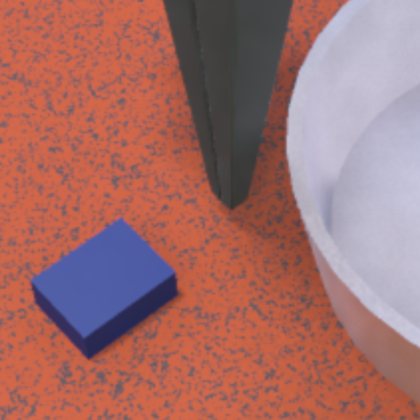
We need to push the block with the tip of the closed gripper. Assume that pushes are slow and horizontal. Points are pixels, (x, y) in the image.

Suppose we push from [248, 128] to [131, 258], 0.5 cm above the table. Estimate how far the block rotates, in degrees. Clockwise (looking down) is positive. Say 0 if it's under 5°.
0
